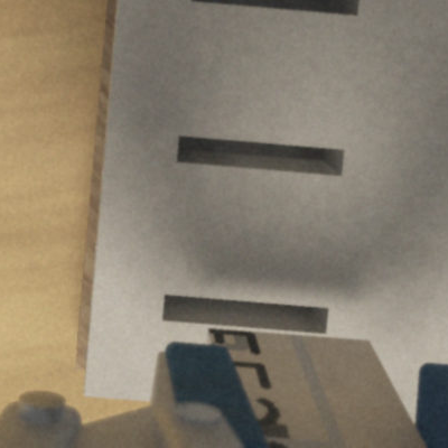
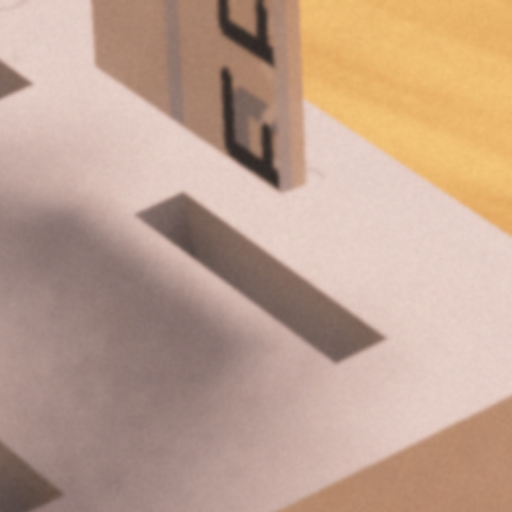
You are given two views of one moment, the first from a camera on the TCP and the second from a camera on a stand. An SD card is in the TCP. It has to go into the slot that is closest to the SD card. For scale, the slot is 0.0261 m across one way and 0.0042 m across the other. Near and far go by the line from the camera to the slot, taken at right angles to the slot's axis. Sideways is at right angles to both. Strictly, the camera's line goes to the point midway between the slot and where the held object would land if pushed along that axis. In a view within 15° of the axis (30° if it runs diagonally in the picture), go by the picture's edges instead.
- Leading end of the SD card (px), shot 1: (287, 339)
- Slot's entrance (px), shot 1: (245, 314)
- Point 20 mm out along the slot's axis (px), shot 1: (266, 365)
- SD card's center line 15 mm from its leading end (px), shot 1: (308, 396)
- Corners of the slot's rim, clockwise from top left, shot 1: (164, 294), (328, 308), (326, 334), (162, 320)
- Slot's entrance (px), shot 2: (257, 274)
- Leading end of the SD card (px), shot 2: (198, 126)
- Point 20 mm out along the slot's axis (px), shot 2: (213, 20)
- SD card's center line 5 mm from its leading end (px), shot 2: (194, 59)
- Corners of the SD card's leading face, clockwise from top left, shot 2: (95, 69), (121, 61), (306, 187), (279, 195)
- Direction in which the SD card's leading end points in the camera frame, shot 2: [0.04, 0.85, 0.52]
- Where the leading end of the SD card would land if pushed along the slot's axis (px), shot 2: (219, 247)
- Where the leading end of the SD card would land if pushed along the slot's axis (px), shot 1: (275, 316)
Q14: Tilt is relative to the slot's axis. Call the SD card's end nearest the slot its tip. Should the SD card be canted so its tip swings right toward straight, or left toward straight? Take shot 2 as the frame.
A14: Right
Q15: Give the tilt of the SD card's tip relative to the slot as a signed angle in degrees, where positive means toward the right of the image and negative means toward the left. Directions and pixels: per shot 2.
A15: -6°
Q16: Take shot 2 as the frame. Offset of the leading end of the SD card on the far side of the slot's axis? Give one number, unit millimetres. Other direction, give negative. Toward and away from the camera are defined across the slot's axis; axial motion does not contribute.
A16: 4
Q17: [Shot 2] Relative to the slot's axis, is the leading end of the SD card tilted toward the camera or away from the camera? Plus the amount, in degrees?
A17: 4° toward
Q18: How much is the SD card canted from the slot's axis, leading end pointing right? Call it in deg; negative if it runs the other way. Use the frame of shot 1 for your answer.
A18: 3
